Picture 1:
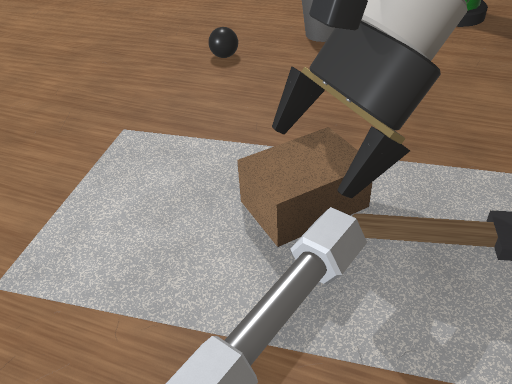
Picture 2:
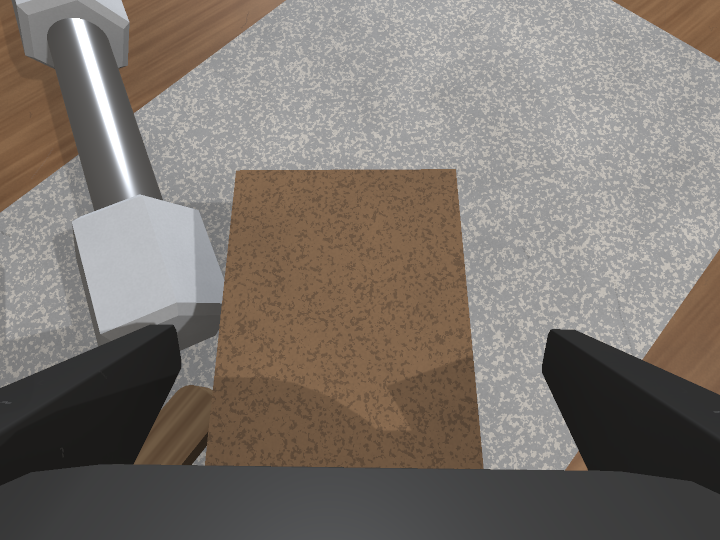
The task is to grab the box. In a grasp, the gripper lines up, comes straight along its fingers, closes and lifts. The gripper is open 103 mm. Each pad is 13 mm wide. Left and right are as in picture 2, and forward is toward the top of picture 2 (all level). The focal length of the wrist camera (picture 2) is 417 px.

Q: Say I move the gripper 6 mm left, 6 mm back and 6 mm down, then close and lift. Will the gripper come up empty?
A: No
